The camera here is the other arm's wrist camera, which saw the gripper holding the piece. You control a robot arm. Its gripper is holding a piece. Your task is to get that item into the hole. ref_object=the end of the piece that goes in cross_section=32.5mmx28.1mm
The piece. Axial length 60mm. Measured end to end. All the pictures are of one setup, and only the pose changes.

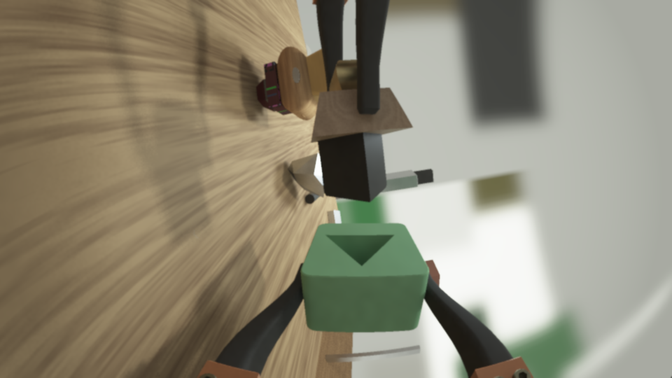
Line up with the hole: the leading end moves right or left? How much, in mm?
right, 0.3 mm
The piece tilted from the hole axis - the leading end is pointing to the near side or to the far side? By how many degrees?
near side, 3°
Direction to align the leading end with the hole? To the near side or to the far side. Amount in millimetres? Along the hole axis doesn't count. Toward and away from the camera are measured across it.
far side, 6.5 mm
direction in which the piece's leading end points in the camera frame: [0.12, 0.98, 0.15]

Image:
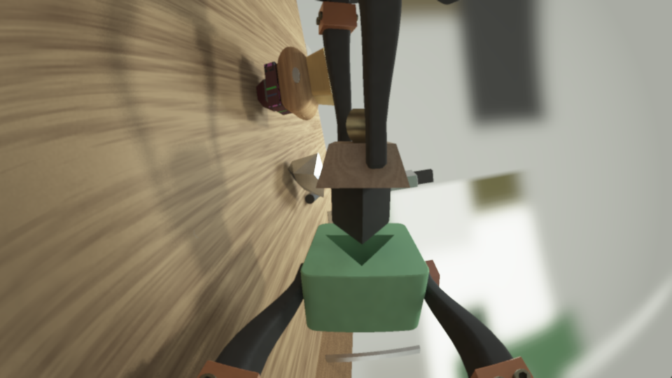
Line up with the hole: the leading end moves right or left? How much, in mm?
left, 0.2 mm
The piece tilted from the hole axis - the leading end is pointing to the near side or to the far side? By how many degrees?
far side, 1°
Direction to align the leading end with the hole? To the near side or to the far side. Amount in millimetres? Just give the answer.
near side, 2.2 mm
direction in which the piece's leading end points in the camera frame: [0.02, 0.97, 0.22]

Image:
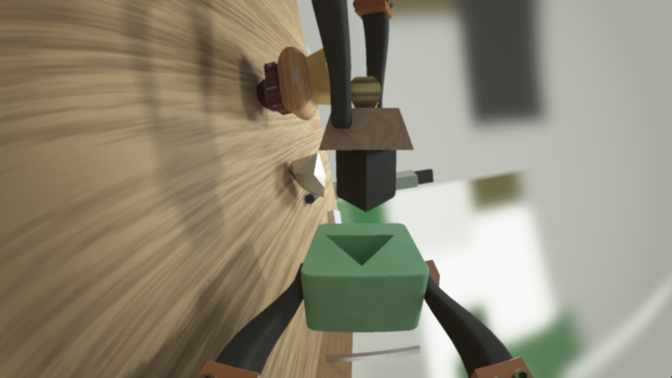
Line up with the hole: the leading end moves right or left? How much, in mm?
left, 2.5 mm
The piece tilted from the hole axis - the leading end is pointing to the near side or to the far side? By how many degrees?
0°
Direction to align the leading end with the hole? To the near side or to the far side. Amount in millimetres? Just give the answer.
near side, 3.2 mm
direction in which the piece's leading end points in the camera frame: [0.02, 0.98, 0.21]

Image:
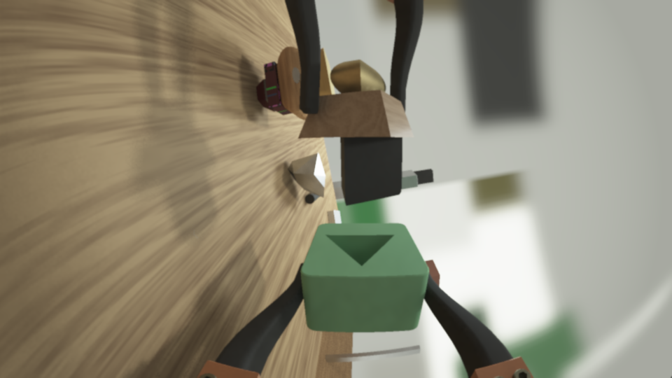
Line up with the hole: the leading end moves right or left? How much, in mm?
left, 0.8 mm
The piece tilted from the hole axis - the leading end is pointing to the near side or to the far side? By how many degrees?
0°
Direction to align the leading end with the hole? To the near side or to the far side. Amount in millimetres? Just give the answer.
far side, 5.9 mm
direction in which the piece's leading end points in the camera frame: [0.02, 0.98, 0.21]

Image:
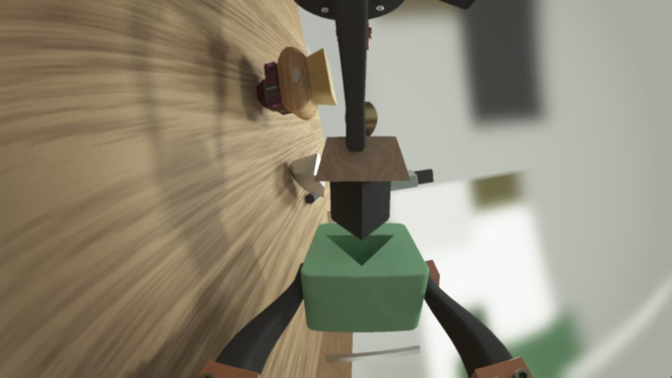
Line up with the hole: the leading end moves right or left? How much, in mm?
right, 0.1 mm
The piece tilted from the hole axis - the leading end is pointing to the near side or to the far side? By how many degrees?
0°
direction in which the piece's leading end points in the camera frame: [0.03, 0.98, 0.21]

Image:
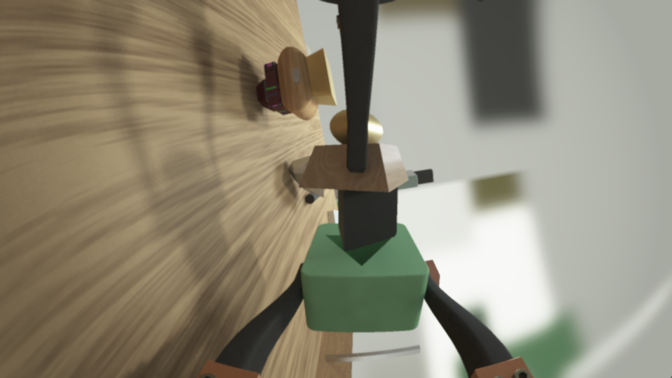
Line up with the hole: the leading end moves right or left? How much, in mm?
right, 0.4 mm
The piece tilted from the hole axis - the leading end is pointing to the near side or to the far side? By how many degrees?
near side, 4°
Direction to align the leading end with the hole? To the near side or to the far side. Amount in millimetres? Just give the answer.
far side, 7.0 mm
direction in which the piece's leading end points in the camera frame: [0.02, 0.99, 0.13]

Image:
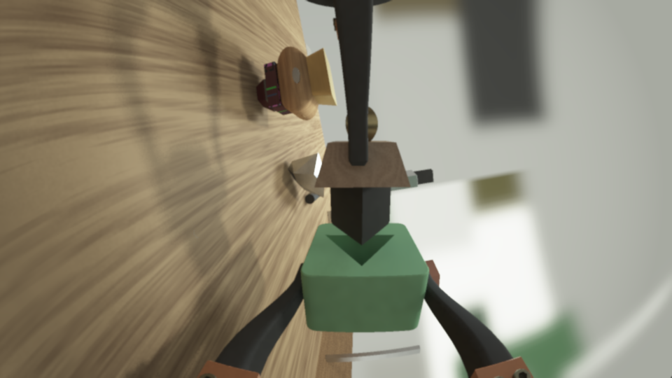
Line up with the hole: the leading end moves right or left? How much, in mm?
0.0 mm
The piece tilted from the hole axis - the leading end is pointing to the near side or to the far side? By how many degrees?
0°
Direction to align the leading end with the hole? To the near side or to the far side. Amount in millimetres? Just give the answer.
0.0 mm
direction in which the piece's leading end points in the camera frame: [0.02, 0.98, 0.21]

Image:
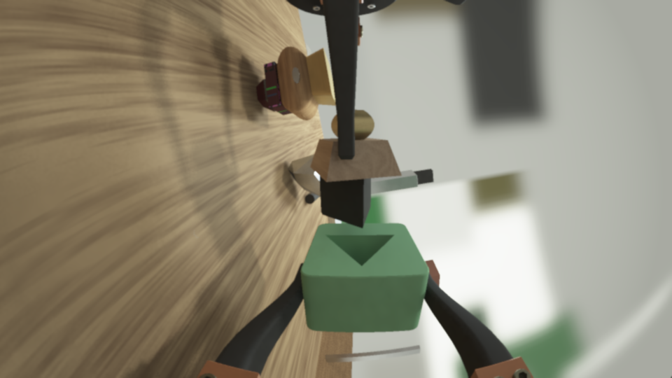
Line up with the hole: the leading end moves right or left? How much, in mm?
right, 5.1 mm
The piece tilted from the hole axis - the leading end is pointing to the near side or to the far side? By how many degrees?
far side, 2°
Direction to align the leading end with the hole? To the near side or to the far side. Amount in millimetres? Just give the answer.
near side, 18.6 mm
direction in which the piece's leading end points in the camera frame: [0.03, 0.97, 0.25]
